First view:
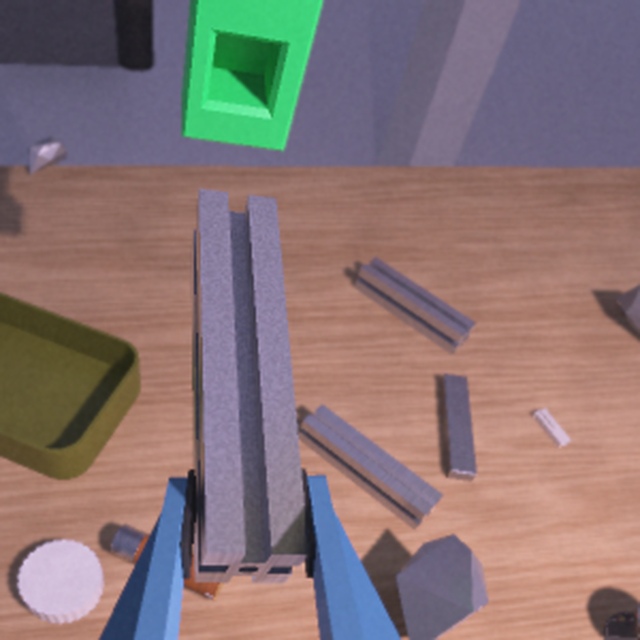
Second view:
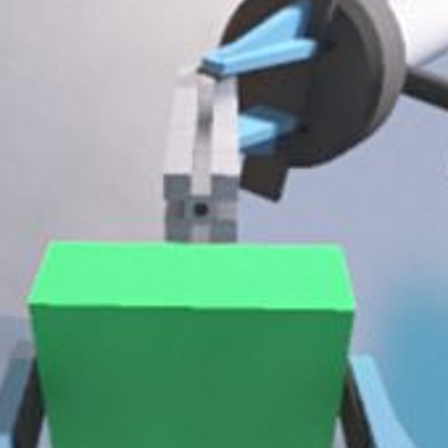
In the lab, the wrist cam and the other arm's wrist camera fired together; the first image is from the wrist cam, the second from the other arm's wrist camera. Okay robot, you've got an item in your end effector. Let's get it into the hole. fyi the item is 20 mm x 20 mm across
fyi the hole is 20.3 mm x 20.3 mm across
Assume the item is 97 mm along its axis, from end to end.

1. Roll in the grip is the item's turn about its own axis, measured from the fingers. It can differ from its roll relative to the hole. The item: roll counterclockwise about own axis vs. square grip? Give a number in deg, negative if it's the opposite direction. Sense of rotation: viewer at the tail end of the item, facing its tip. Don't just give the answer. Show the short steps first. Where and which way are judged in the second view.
Across its tip, its midline runs from [163, 209] to [237, 210]
Square in the fingers, that would run from [164, 202] to [236, 217]
So it's rolled about 11° clockwise
Answer: -11

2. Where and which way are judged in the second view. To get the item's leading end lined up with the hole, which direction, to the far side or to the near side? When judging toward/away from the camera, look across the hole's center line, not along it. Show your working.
The second view: tip at [200, 210], hole at [185, 330]
The first view: tip at [231, 225], hole at [243, 77]
Let g be the gap along the axis, d the offset away from the second view's camera, and s the offset to the right in the second view
s ≈ 1.8 mm
In the second view it looks 32.6 mm out along the axis: 0.56 g - 0.83 d + 0.01 s = 32.6
In the first view it looks -6.0 mm across the axis (right is positive): -0.98 d + 0.2 s = -6.0
Solving: g = 67.8 mm, d = 6.5 mm
Answer: near side

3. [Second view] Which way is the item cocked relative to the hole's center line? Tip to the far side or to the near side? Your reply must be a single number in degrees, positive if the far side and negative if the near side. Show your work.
Tip at [200, 210]
50 mm back along its center line: [204, 141]
If it were straight, that would be at [204, 141]
The difference has a component of 0.1 px to the near side
At about 3.09 px/mm, that's 0.1 / 3.09 = 0.0 mm
Its tail end leans asin(0.0 / 50) = 0° that way
Answer: 0
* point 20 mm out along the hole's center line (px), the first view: [246, 118]
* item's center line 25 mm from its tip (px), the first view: [235, 297]
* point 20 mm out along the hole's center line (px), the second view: [189, 278]
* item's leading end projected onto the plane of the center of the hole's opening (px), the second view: [192, 357]
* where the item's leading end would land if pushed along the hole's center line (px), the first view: [223, 69]
